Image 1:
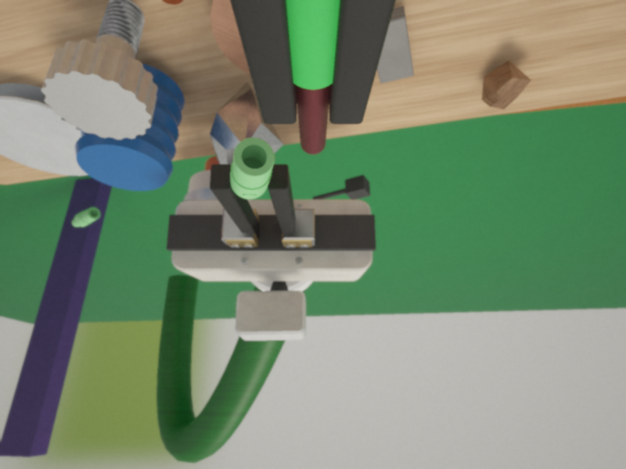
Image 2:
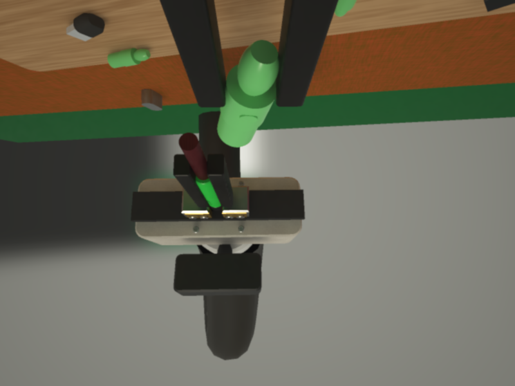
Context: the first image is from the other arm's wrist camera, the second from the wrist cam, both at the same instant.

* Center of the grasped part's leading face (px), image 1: (254, 156)
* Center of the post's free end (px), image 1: (313, 142)
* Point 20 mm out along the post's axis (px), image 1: (313, 164)
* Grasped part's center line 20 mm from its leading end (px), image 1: (250, 174)
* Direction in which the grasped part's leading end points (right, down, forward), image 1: [0.21, -0.15, -0.97]
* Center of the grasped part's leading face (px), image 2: (235, 130)
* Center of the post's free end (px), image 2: (188, 141)
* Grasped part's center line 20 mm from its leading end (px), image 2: (246, 102)
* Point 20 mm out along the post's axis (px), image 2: (177, 118)
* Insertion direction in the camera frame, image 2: [-0.01, 0.25, 0.97]
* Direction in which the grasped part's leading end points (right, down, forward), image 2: [-0.22, 0.26, 0.94]
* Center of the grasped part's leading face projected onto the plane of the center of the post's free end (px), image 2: (237, 142)
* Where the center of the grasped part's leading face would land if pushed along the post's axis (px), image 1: (249, 143)
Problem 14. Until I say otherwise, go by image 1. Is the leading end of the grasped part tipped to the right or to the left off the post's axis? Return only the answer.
Right
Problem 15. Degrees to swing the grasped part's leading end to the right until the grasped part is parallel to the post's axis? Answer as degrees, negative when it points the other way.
-12
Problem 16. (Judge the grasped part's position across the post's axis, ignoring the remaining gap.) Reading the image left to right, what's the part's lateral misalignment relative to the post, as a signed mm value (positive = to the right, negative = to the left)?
-19.6 mm
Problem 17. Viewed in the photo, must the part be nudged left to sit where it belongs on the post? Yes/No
No
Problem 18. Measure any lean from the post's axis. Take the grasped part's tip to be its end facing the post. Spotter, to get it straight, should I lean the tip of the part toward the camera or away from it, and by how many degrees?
Away from the camera, 3°
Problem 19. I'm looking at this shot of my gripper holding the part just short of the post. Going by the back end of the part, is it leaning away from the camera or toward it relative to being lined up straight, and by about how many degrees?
Away from the camera, 3°
